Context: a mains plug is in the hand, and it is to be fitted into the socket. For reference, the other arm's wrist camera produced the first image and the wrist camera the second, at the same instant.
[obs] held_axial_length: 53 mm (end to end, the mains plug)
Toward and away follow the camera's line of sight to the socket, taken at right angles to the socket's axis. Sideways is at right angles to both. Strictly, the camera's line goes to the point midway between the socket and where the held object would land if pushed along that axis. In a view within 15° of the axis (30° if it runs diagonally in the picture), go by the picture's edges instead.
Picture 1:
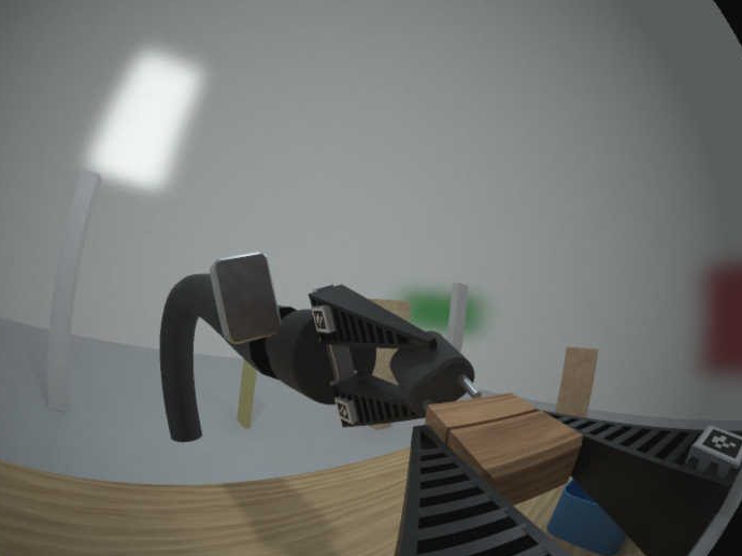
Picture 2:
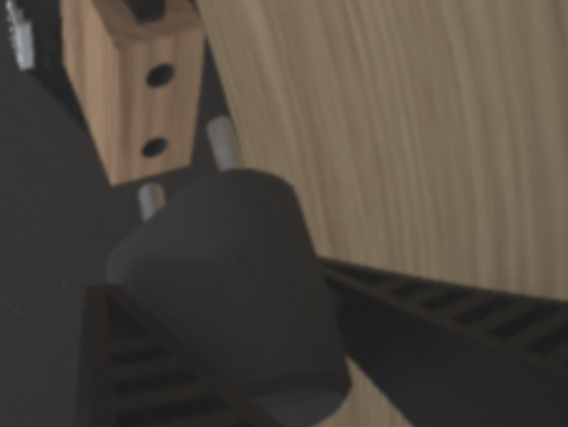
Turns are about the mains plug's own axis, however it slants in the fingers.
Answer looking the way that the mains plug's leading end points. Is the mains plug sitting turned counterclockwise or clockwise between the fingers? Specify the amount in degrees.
clockwise, 22°
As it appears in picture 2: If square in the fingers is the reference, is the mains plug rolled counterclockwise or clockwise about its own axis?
clockwise
